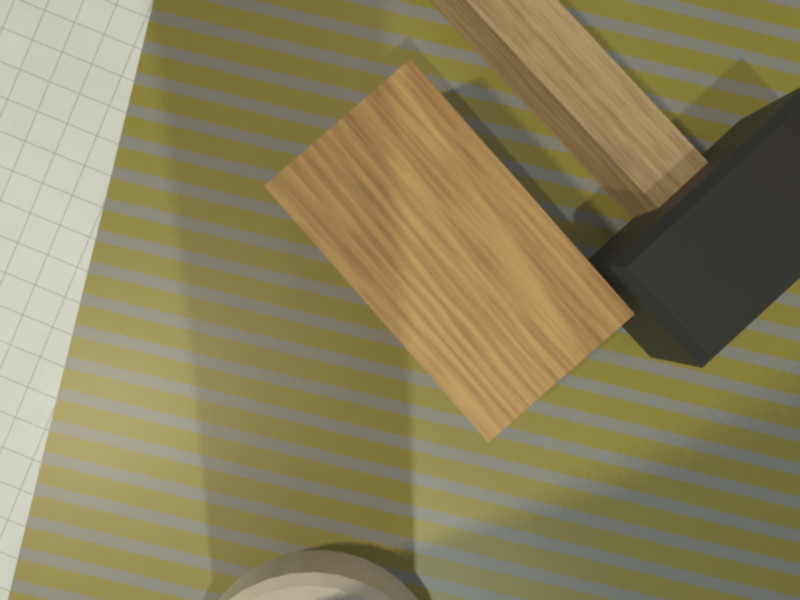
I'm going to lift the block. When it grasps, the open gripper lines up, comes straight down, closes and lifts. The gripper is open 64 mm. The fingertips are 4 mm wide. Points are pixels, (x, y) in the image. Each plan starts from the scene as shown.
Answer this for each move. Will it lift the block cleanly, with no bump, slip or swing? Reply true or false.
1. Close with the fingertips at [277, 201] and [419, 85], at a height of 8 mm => true
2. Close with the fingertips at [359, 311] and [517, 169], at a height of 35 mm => true
